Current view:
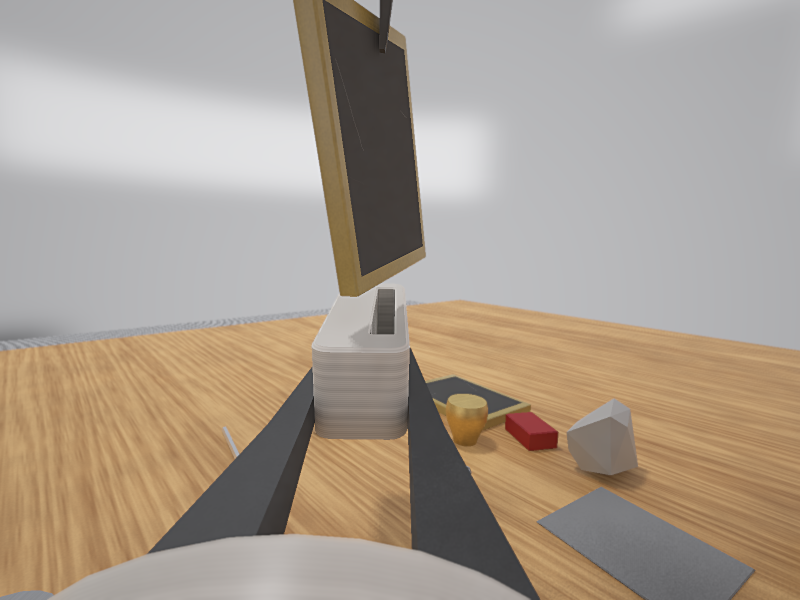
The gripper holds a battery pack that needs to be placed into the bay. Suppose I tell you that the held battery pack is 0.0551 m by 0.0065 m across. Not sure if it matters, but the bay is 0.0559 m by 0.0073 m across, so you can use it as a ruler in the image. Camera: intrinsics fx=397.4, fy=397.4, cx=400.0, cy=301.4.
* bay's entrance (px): [384, 306]
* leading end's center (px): [390, 273]
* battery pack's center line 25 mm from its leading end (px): [381, 198]
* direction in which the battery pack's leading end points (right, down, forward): [0.11, 0.95, 0.28]
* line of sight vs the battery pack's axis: 78 degrees
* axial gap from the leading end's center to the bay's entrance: 13 mm
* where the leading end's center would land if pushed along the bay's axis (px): [389, 309]
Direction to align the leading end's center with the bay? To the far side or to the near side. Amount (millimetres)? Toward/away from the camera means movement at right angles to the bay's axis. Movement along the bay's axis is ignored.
far side, 4 mm
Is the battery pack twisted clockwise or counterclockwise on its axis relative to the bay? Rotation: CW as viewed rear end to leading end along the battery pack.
clockwise
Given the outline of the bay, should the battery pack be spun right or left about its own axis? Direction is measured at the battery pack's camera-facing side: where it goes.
right
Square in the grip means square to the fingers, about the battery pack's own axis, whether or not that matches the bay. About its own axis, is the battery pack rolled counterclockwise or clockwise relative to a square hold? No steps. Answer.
clockwise
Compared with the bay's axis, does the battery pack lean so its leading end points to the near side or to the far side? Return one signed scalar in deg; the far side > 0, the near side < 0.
0
